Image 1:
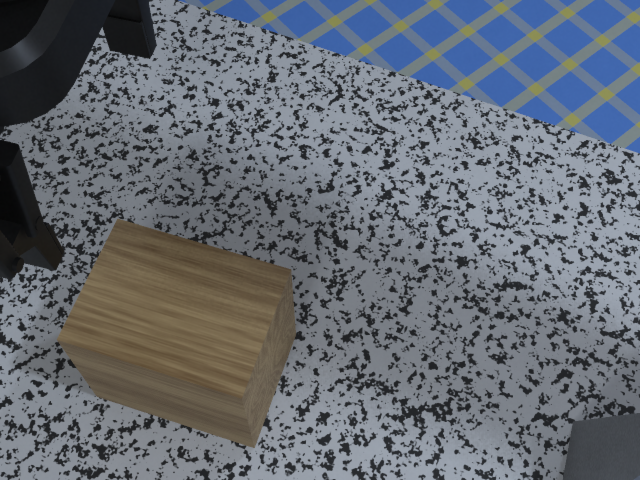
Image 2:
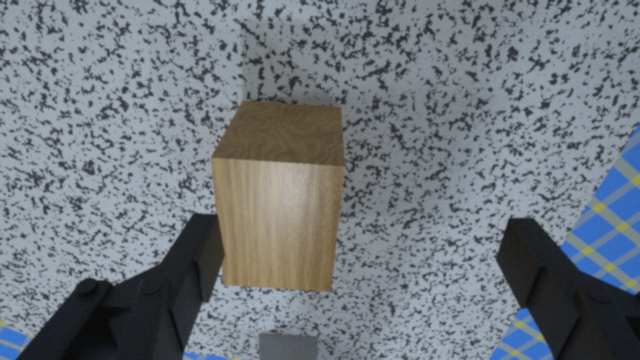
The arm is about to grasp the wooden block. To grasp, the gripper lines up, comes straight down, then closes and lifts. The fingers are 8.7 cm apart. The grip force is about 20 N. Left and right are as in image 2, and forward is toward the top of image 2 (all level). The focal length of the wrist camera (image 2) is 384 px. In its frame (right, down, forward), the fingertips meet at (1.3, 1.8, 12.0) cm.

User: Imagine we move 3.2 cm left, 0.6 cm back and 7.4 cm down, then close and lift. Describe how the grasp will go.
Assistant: It's held firmly, and lifts cleanly.

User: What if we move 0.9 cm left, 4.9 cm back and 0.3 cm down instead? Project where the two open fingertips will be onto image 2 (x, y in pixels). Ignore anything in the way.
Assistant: (216, 327) and (442, 331)

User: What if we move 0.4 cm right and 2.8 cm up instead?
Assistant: (211, 307) and (561, 313)
